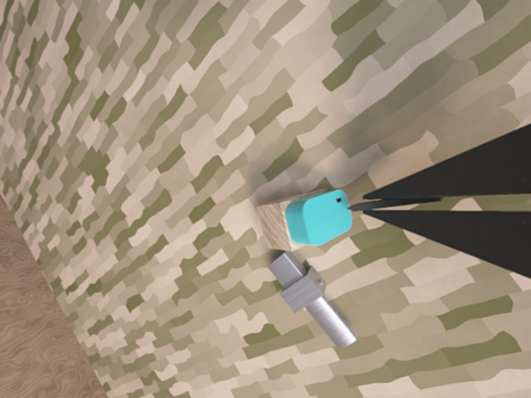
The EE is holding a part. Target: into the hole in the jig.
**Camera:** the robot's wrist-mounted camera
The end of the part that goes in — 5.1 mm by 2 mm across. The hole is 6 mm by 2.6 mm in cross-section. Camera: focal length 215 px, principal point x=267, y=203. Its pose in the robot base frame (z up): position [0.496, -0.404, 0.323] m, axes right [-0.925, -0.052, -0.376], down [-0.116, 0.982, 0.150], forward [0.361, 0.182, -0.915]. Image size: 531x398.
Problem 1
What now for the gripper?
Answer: Tilt the part's rear end 2° toward the bottom of the picture and 10° to the near side, pivoting on its tip. Twist it 5° counterclockwise, as seen from its rear end. Move the part 6 mm toward the top of the picture and 4 mm to the near side. Then push it straight in.
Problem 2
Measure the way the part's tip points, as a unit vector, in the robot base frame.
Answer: [0.88, 0.31, -0.36]
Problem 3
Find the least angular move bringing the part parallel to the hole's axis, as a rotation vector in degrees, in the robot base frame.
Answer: [-4, 10, 0]
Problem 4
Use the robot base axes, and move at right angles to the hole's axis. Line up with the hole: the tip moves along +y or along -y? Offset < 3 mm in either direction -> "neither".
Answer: -y
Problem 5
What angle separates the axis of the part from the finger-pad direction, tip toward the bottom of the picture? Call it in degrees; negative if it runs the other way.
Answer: 8
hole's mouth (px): x=338, y=200
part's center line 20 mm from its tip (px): x=379, y=204
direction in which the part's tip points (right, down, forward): [-0.69, 0.15, 0.70]
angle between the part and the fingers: 23°
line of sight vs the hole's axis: 53°
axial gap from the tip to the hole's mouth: 3 mm
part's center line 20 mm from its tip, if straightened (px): x=377, y=205
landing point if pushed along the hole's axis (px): x=343, y=208
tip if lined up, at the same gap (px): x=343, y=199
